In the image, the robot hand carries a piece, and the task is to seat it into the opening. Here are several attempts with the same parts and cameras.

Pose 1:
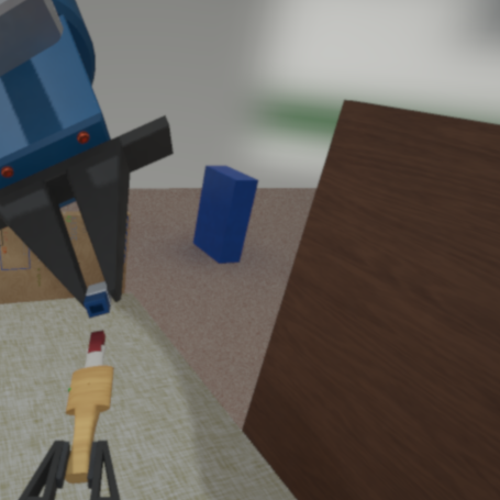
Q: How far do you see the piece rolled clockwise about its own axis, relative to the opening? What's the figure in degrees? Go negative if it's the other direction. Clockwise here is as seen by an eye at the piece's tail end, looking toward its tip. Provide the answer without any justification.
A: 1

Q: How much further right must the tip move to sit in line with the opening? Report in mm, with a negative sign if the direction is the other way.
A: -2

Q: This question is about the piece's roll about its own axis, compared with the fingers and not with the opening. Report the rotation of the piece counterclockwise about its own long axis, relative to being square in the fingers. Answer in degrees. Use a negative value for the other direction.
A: 15

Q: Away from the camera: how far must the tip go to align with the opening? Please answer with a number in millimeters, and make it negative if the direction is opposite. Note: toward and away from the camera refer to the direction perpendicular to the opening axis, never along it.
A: -5

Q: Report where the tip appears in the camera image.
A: x=98, y=333

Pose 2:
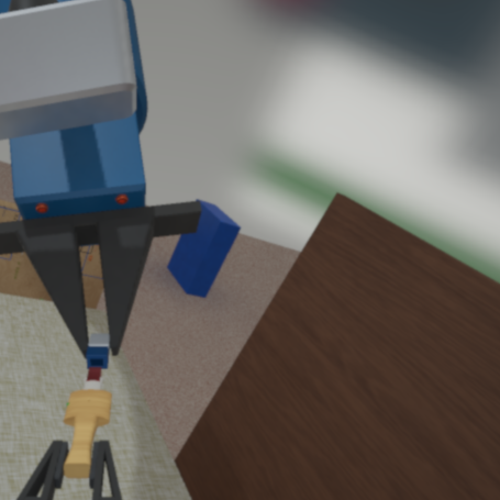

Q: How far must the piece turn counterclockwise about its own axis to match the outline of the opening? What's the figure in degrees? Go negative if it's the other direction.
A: 0

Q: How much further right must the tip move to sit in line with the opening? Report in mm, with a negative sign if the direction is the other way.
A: 0

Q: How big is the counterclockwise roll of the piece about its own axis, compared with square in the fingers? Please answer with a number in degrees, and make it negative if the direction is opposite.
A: 0

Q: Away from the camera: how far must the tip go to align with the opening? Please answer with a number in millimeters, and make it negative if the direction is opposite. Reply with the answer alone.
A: 0

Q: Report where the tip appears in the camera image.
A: x=95, y=370
